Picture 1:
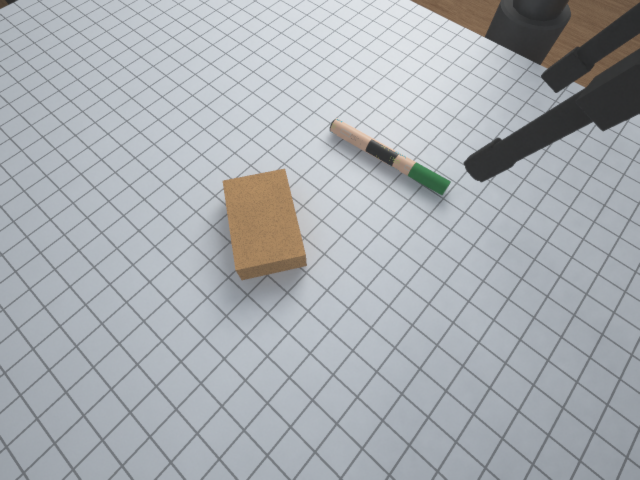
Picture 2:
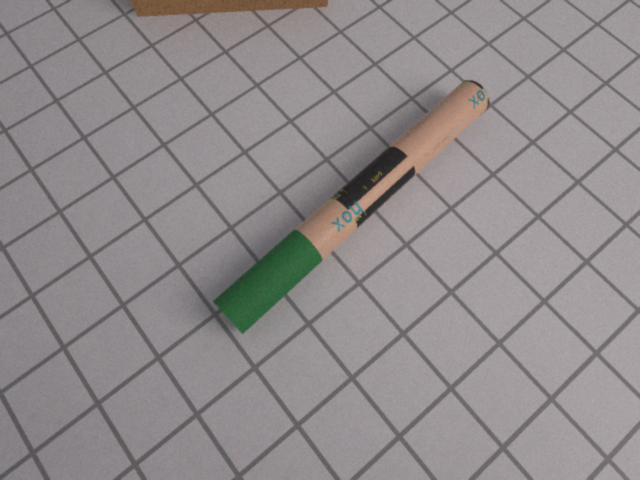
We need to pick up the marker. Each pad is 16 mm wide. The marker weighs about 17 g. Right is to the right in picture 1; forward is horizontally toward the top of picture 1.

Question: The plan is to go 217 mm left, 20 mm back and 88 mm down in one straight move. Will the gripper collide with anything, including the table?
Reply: Yes.
